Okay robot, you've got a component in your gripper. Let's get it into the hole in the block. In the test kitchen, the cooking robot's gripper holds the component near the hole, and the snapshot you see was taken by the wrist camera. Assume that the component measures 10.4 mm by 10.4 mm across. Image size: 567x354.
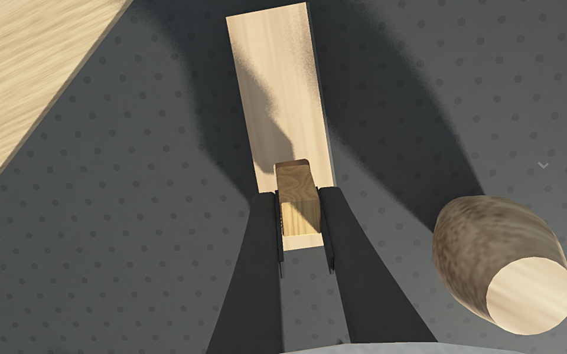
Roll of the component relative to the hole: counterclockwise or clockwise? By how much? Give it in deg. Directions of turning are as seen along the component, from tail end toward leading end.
clockwise, 5.0 degrees

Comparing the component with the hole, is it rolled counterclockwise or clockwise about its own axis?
clockwise

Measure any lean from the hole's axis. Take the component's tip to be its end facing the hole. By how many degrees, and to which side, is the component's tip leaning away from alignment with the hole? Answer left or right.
5.7 degrees, left

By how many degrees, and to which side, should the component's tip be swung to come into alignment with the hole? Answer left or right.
5.7 degrees, right

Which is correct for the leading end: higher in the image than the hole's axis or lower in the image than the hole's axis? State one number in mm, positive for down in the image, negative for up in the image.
-0.1

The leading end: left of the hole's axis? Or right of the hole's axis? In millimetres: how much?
right, 0.3 mm

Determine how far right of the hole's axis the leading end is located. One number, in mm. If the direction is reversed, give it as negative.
0.3

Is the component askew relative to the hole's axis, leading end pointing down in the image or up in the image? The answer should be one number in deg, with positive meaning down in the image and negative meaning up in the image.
-4.0

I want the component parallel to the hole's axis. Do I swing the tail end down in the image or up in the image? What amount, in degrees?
up, 4.0 degrees

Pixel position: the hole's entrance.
(293, 178)

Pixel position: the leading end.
(294, 181)

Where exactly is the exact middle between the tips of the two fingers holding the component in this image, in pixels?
(296, 195)

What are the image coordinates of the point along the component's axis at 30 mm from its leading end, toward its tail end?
(300, 217)

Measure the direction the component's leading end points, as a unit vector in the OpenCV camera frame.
[-0.03, -0.32, 0.95]

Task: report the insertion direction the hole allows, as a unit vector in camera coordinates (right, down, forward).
[0.06, -0.25, 0.97]

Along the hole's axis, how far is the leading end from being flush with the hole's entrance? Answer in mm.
Unclear from nearly end-on: roughly 1 to 18 mm. A look from the side would settle it.

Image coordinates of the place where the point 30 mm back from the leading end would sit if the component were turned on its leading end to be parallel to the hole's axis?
(289, 210)

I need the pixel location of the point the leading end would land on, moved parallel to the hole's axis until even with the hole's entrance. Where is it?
(294, 178)
